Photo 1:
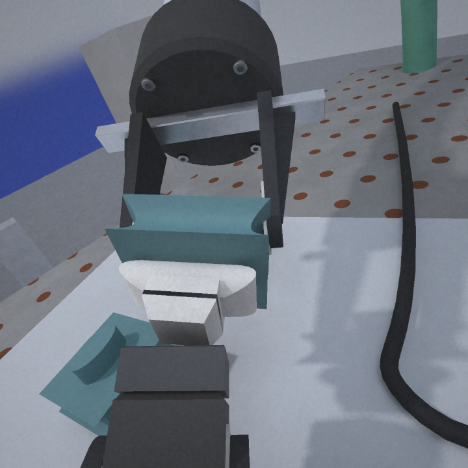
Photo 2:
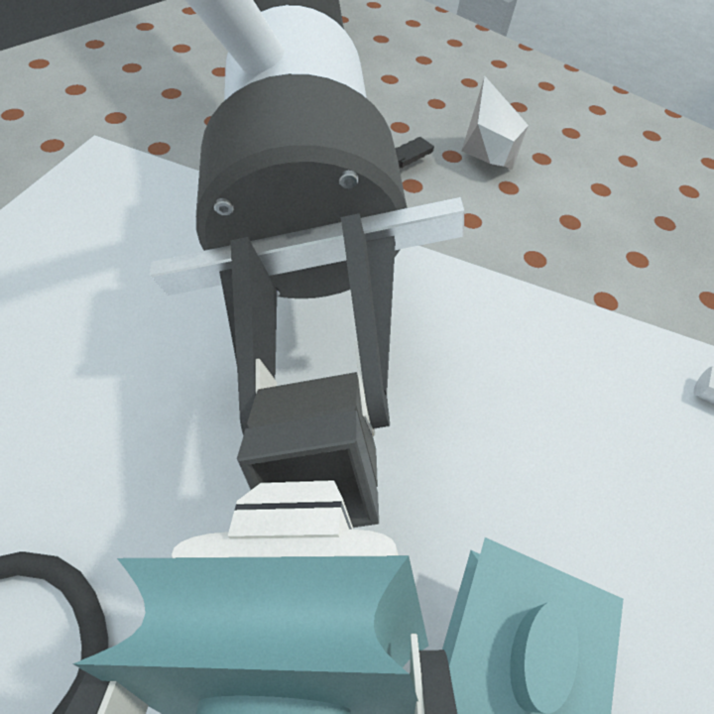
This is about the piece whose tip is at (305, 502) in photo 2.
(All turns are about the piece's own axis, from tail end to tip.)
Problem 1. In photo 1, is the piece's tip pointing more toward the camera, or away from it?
Toward
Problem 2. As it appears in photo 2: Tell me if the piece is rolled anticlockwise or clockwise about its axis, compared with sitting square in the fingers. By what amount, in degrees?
Anticlockwise, 7 deg
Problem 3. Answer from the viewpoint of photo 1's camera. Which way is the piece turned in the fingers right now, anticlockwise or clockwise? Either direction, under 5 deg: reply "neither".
Clockwise
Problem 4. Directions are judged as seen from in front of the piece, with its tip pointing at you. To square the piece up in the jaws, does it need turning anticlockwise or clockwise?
Anticlockwise
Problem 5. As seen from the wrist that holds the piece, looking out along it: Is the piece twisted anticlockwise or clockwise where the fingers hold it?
Anticlockwise
